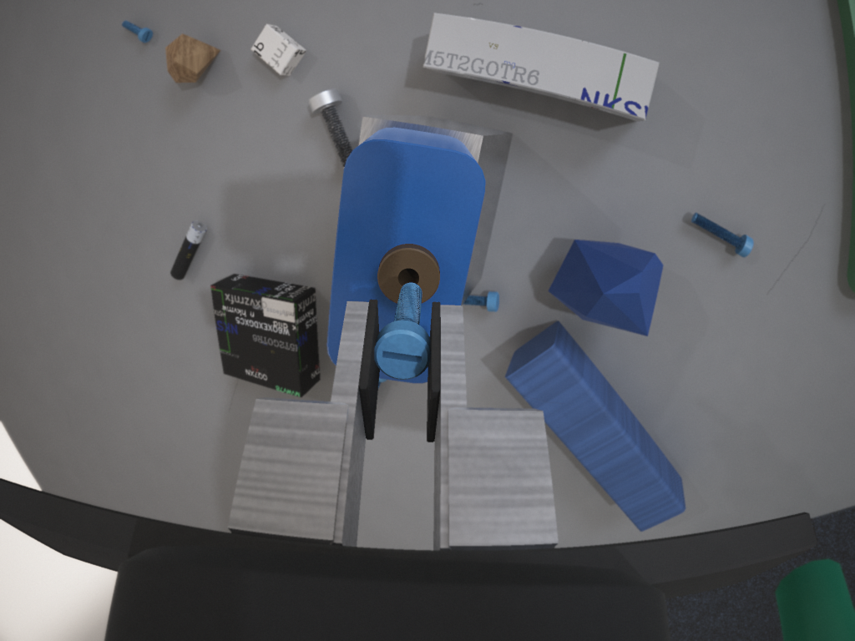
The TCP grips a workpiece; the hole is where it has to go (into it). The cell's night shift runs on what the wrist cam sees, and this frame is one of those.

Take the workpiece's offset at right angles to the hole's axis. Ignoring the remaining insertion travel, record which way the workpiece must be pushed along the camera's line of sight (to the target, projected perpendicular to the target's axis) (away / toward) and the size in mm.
Away, 1.9 mm
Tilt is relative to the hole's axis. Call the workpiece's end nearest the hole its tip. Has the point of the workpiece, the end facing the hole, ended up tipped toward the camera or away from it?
Away from it
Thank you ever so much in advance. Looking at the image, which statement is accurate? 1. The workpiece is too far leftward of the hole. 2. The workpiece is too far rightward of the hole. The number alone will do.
2
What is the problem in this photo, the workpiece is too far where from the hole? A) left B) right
B
